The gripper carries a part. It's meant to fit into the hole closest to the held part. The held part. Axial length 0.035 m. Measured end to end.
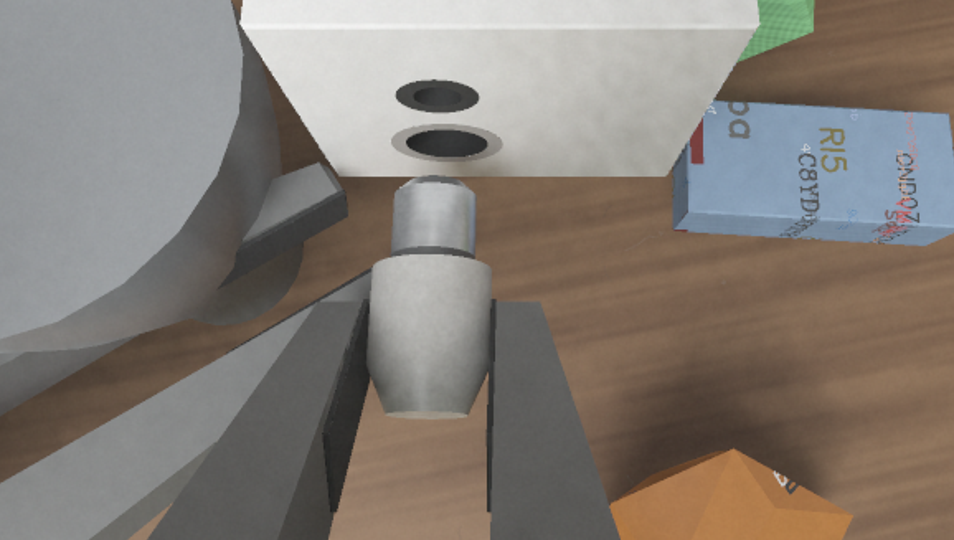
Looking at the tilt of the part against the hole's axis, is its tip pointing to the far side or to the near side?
Far side

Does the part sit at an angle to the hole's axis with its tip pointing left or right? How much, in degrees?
Right, 1°

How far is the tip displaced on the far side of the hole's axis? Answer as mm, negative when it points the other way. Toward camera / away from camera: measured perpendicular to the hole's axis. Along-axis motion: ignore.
-0.8

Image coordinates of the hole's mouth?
[447, 143]

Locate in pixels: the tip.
[436, 185]

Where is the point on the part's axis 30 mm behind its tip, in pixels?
[428, 376]

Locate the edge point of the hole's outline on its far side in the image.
[446, 157]

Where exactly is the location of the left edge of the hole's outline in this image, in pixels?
[406, 142]

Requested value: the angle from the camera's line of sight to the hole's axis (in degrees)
70°

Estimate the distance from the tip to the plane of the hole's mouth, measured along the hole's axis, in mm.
7.5 mm

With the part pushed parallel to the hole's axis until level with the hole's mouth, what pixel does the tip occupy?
[437, 142]

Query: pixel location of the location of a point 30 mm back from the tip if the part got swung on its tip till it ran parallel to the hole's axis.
[430, 378]
